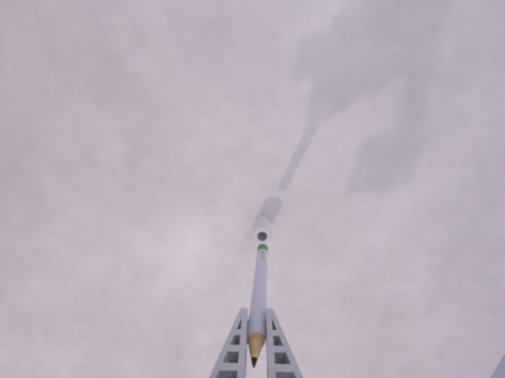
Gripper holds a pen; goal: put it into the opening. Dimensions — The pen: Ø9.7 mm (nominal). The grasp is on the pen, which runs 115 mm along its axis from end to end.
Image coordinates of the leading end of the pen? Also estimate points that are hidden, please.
(262, 248)
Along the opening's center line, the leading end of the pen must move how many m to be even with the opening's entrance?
Hard to tell from this far: roughly 0.006 to 0.031 m. A closer look would help.
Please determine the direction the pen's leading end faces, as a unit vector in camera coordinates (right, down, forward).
[0.08, -0.18, 0.98]
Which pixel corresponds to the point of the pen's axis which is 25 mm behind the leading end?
(261, 261)
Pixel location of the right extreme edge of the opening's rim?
(267, 236)
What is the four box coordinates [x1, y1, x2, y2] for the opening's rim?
[257, 231, 267, 241]
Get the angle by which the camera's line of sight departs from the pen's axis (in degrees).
26
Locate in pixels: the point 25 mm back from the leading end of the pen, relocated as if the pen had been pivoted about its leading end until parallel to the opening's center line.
(263, 261)
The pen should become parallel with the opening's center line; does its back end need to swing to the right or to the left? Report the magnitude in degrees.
3° right
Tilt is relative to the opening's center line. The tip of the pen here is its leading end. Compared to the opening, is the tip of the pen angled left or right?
Right.
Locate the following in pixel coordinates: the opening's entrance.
(262, 236)
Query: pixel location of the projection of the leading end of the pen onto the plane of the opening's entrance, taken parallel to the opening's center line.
(262, 236)
